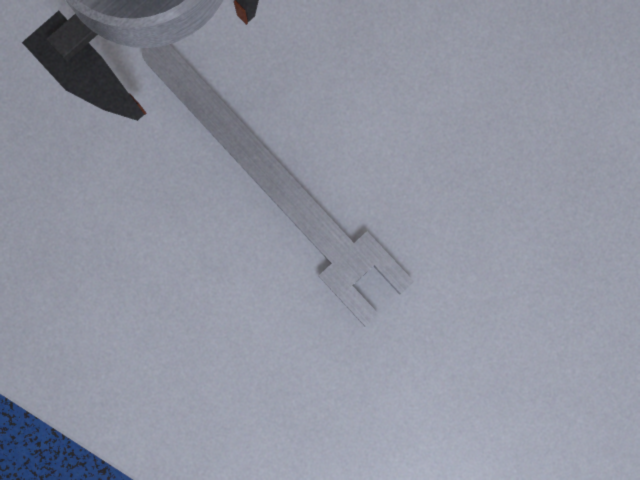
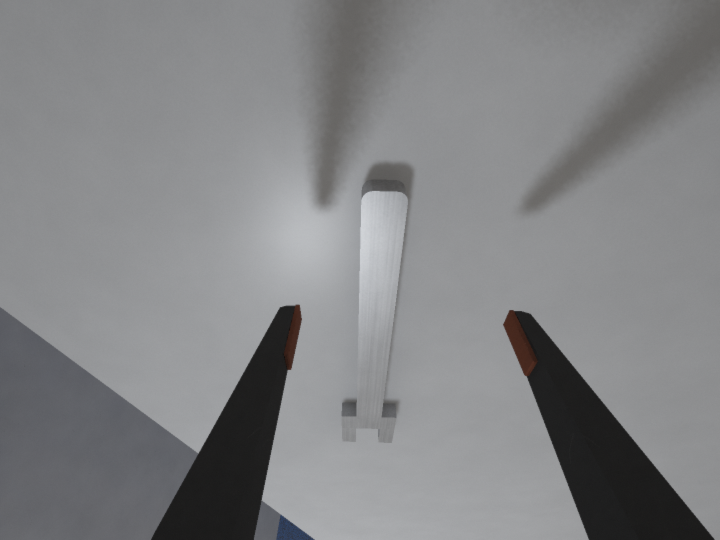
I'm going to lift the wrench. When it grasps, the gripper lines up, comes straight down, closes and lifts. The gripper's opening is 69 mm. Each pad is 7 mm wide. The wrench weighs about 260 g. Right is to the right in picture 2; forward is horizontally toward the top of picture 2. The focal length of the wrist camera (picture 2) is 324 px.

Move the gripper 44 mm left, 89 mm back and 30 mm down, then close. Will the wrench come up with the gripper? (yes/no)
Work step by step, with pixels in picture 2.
Open fingertips: (251, 378) and (369, 381)
Their height above the table: 5 mm
Way in: a finger hits the wrench at (370, 389).
Answer: no
